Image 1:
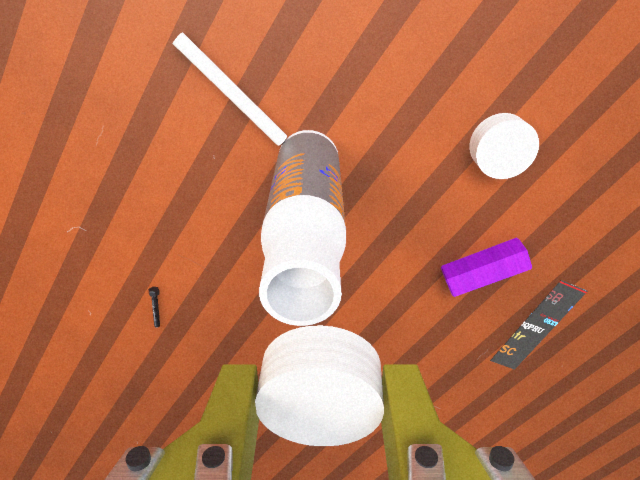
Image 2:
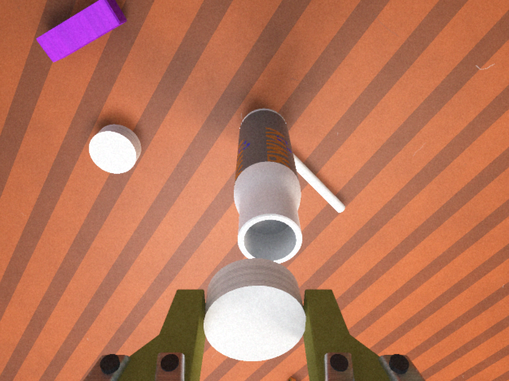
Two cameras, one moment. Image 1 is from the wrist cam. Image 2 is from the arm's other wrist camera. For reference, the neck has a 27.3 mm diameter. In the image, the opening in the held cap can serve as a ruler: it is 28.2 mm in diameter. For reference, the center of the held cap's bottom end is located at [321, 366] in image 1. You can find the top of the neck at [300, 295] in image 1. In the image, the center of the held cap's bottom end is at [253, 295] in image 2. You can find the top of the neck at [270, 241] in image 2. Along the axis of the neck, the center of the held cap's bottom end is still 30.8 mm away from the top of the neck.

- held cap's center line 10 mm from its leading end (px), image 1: [319, 397]
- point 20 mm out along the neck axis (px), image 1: [297, 337]
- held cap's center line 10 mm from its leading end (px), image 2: [254, 316]
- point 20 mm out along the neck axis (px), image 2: [271, 274]
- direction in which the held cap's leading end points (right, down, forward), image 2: [-0.05, -0.44, 0.90]
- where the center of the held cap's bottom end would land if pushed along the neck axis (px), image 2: [253, 239]
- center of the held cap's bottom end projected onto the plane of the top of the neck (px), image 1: [321, 296]

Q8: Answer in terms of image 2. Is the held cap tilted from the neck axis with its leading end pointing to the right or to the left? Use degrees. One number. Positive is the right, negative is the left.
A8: -3

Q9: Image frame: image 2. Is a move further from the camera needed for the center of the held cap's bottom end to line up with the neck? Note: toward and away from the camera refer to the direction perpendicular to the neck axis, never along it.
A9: yes

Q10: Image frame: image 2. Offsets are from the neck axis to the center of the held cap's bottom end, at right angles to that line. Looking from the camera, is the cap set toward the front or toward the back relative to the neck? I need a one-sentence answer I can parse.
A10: It is set toward the front.

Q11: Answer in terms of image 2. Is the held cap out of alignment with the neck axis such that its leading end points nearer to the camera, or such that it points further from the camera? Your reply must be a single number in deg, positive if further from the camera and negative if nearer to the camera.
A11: 5

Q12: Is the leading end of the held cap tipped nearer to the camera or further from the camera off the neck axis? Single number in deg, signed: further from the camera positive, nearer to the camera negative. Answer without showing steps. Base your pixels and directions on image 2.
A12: 5

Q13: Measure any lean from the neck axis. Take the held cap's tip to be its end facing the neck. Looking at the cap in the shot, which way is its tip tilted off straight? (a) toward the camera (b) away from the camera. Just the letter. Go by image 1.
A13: a
